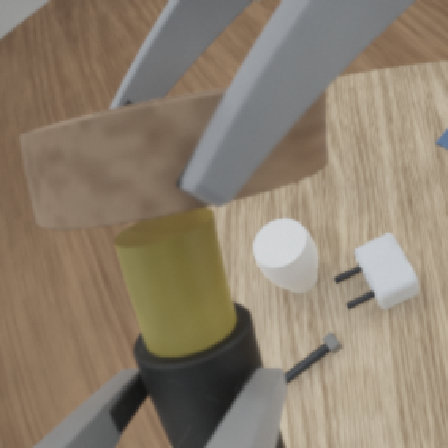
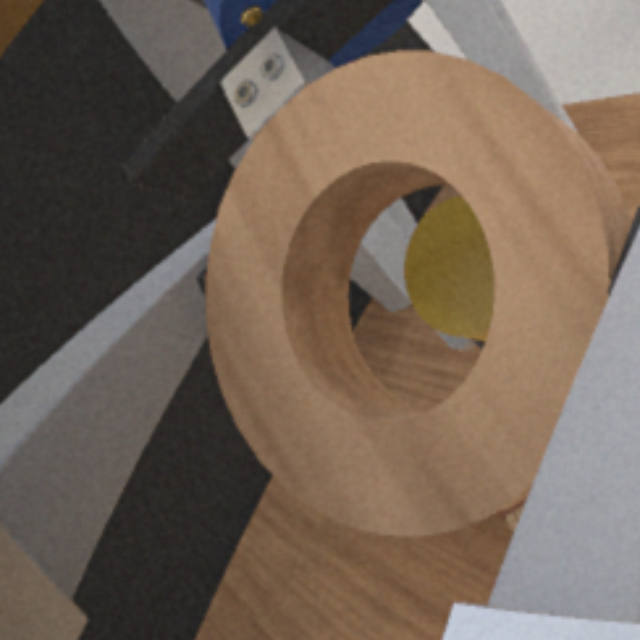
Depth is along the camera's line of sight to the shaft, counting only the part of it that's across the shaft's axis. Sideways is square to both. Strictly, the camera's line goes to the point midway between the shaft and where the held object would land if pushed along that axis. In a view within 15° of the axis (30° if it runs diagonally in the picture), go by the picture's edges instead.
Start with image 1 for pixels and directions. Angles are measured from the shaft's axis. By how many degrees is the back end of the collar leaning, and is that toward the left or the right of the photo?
3°, toward the right.
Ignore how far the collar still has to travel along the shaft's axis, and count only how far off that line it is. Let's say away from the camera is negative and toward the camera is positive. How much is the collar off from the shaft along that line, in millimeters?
-2.0 mm
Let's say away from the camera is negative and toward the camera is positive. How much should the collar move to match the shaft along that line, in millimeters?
+2.0 mm
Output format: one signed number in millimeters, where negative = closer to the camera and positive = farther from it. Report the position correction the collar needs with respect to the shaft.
-2.0
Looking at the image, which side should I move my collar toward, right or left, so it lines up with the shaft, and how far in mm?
Left, 5.1 mm
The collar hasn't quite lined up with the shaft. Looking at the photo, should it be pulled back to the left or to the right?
It should be pulled back to the left.
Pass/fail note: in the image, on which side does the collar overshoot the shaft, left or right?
Right
